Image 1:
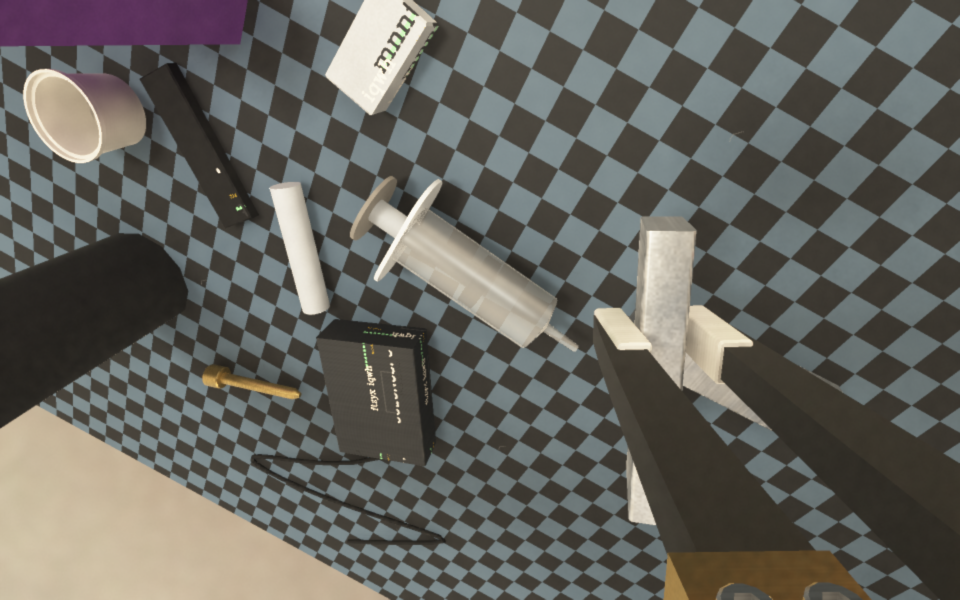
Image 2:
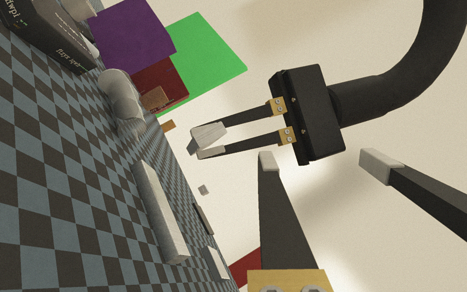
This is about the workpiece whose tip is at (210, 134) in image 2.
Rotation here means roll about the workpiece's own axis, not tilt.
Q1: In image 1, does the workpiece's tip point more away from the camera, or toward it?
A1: Away
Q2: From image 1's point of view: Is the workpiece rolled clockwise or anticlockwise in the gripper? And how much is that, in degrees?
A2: 13.4° clockwise
